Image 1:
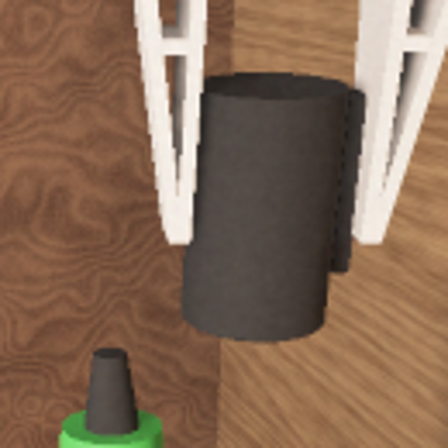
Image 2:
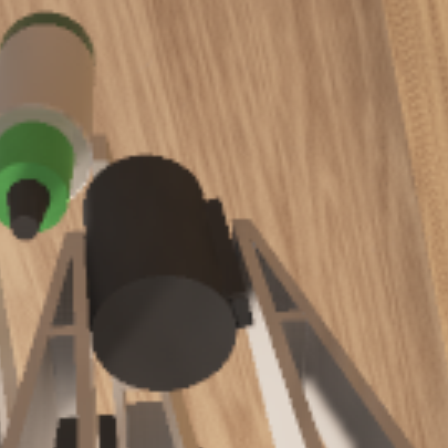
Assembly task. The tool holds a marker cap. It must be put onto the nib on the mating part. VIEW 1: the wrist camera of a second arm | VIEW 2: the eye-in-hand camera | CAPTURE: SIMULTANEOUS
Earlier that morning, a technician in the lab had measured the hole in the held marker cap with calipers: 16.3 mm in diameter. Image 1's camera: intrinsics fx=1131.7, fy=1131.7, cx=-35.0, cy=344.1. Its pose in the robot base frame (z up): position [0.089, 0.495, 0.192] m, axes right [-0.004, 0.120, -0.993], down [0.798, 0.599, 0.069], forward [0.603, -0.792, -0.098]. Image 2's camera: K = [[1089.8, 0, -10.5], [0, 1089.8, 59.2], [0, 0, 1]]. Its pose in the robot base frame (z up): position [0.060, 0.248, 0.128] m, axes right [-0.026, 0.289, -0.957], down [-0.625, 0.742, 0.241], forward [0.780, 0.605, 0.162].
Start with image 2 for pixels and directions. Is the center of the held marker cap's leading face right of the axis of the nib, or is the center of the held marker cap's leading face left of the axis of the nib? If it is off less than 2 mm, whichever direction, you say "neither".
Right

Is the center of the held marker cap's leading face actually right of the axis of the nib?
Yes

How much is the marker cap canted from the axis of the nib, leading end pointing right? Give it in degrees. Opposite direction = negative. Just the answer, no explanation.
-3

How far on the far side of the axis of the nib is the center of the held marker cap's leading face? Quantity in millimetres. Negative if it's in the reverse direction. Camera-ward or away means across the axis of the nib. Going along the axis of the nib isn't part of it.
-6

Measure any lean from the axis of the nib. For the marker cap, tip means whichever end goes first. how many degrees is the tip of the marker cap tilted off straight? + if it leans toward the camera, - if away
+5°

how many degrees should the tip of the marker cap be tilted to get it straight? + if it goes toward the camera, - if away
-5°

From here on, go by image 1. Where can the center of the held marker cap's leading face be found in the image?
(251, 316)

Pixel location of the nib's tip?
(110, 352)

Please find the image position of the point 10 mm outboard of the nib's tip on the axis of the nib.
(108, 280)

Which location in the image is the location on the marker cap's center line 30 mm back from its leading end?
(269, 93)

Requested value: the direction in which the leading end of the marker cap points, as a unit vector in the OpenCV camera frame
[0.02, 0.92, 0.39]

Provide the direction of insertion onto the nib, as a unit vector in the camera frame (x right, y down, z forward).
[0.06, 0.95, 0.31]

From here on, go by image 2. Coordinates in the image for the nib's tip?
(24, 228)

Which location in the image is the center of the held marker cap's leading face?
(143, 206)

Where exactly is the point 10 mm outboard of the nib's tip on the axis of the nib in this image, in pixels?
(20, 260)

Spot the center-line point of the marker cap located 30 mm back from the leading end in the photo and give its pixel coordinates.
(162, 330)

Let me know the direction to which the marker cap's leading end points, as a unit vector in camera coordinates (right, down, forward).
[0.04, -0.42, 0.91]

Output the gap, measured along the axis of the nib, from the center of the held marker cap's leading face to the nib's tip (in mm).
3 mm

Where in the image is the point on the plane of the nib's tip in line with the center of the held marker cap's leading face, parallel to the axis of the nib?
(142, 197)

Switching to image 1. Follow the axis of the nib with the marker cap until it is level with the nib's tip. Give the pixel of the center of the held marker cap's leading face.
(251, 337)

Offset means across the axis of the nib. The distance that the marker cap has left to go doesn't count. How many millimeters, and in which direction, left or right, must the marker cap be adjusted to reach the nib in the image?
19 mm, left

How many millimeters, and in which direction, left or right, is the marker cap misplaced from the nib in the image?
19 mm, right
